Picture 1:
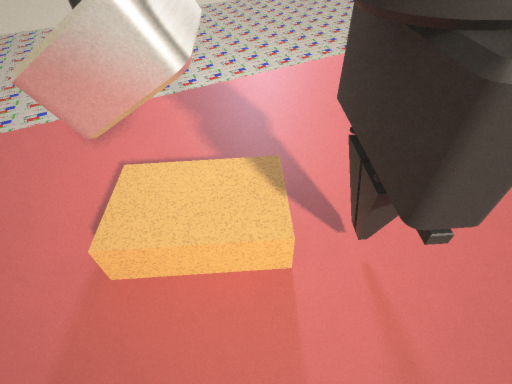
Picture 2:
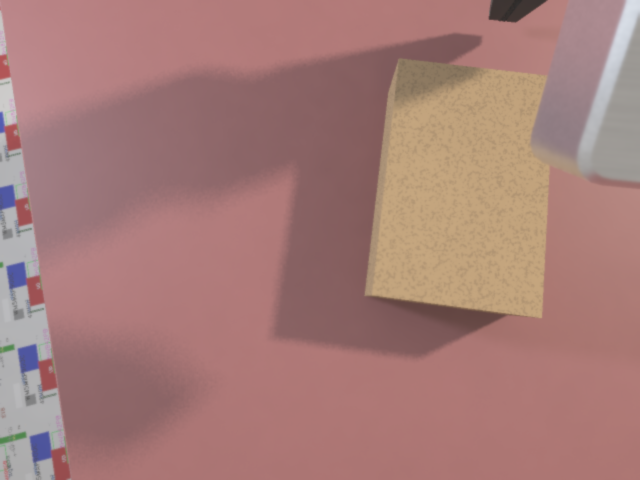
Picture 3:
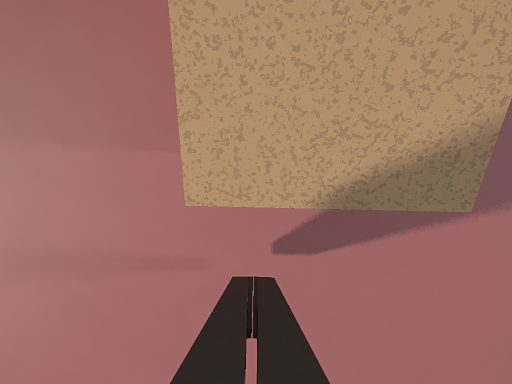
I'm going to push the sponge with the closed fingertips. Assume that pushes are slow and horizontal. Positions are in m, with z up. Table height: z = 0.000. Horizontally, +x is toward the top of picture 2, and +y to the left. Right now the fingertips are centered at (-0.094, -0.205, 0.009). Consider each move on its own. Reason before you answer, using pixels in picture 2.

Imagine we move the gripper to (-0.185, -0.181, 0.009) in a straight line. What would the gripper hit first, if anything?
Path of the gripper's tip: (501, 17) to (463, 196)
Height above the table: 0.009 m to 0.009 m
After 0.037 m, a finger hits the sponge at (533, 74).
Answer: The sponge

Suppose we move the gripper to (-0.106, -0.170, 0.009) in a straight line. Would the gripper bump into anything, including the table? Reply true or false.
Path of the gripper's tip: (501, 17) to (432, 40)
Height above the table: 0.009 m to 0.009 m
Nothing is in the way.
Answer: false

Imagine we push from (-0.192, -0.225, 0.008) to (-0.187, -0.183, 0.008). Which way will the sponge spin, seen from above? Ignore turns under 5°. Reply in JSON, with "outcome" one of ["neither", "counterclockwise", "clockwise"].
Center of mass: (455, 190)
Path: (559, 211) to (466, 200)
Looking along the push, its line passes 0.002 m left of the center of mass.
That leaves almost no lever to turn it.
Answer: {"outcome": "neither"}

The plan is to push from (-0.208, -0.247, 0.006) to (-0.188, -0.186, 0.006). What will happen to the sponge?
Center of mass: (455, 190)
Path: (606, 245) to (472, 205)
Looking along the push, its line passes 0.001 m left of the center of mass.
That leaves almost no lever to turn it.
Answer: It slides along with almost no turn.

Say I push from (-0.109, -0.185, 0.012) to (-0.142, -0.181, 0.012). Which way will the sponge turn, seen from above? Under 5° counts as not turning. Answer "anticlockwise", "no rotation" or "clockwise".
Center of mass: (455, 190)
Path: (464, 42) to (459, 105)
Looking along the push, its line passes 0.001 m right of the center of mass.
That leaves almost no lever to turn it.
Answer: no rotation

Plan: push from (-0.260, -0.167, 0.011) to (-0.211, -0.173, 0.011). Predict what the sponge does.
Center of mass: (455, 190)
Path: (440, 364) to (450, 251)
Looking along the push, its line passes 0.001 m right of the center of mass.
That leaves almost no lever to turn it.
Answer: It slides along with almost no turn.
